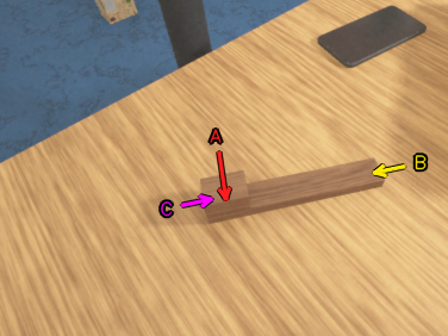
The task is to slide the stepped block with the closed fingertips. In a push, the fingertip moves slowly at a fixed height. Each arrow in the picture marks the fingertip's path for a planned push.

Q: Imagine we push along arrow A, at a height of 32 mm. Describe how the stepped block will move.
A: It slides, and turns counterclockwise by about 15° (seen from above).
